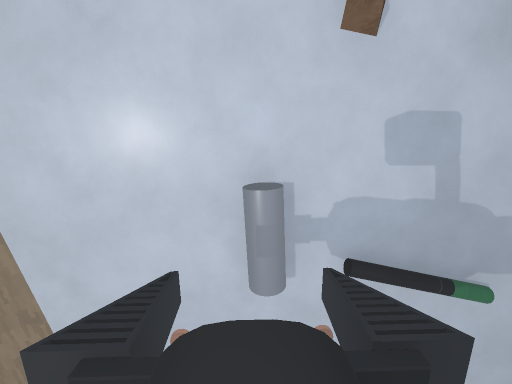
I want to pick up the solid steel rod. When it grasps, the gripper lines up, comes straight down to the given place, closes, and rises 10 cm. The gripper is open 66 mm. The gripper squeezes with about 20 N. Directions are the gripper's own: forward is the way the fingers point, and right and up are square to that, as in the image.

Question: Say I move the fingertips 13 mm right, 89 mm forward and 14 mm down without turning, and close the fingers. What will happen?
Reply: It's held firmly, and lifts cleanly.
